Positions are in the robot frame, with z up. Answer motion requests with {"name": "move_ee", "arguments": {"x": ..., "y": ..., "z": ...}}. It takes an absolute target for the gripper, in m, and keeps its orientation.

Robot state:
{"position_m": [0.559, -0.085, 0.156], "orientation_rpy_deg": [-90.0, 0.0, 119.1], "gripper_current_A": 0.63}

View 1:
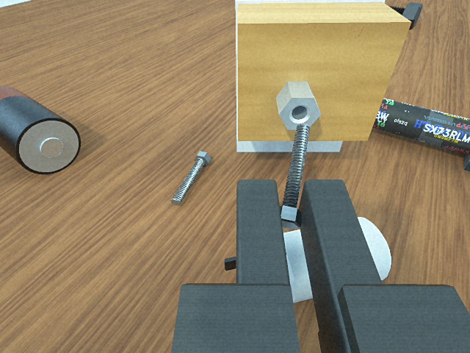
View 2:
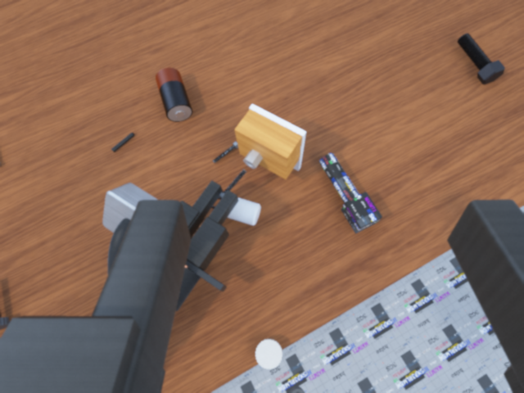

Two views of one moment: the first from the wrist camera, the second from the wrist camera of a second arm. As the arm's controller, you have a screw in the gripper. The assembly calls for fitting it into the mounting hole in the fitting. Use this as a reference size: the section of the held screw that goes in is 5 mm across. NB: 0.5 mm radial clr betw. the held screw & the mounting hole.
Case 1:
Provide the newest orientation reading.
[-90.0, 0.0, 119.1]
